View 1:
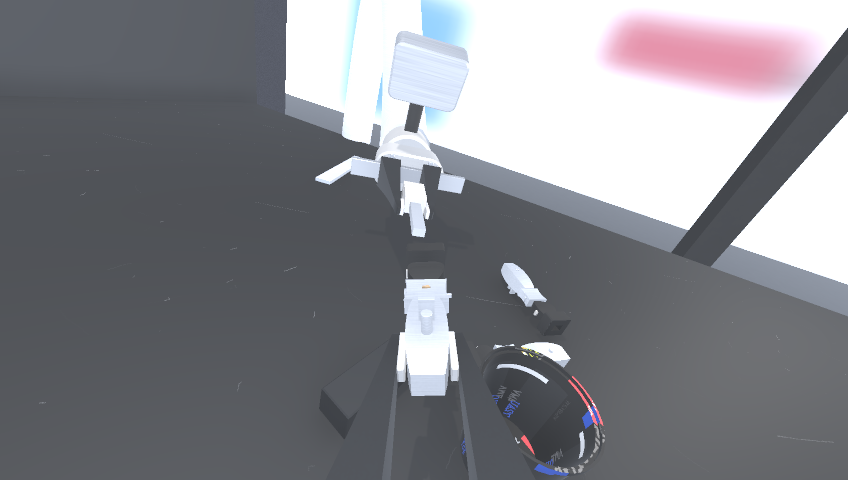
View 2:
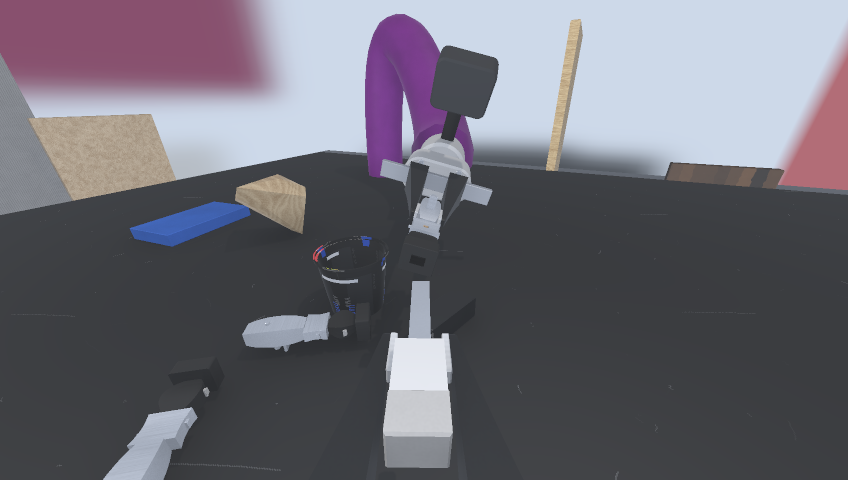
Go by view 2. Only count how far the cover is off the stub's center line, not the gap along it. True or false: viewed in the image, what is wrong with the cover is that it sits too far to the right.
False
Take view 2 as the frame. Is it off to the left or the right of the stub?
left
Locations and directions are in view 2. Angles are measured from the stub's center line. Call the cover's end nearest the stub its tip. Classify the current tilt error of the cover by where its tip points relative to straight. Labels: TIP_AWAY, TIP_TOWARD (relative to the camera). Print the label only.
TIP_AWAY
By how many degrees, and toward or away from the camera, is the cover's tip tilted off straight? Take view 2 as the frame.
4 degrees, away from the camera.
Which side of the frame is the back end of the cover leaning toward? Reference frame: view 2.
Right
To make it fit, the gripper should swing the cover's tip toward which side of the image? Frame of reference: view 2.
Right
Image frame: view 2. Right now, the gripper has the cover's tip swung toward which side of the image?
Left
